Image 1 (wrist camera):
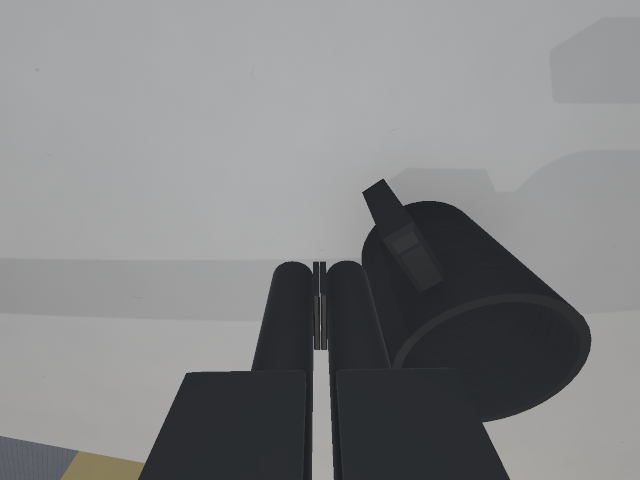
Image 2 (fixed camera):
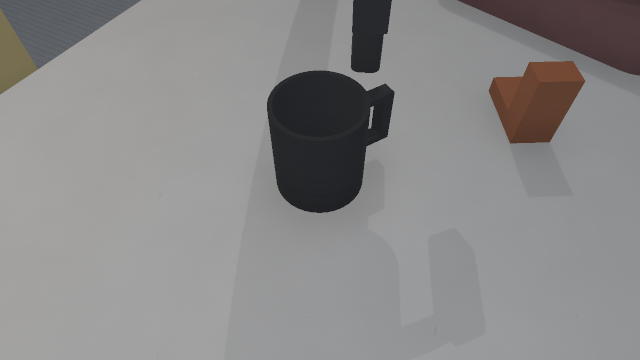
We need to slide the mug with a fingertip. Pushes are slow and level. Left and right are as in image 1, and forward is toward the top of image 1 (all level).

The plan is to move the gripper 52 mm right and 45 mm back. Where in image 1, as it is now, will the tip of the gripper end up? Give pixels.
(440, 371)

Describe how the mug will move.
It slides, and turns counterclockwise by about 45° (seen from above).

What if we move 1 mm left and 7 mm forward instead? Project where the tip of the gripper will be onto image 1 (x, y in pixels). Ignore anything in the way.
(317, 272)

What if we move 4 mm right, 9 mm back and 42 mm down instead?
(326, 250)

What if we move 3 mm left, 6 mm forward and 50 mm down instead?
(313, 214)

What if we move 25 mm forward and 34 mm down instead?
(319, 186)

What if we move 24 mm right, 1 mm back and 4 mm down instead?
(386, 281)

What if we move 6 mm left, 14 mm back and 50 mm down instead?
(306, 249)

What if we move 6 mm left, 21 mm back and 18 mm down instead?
(305, 300)

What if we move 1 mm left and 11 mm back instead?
(315, 312)
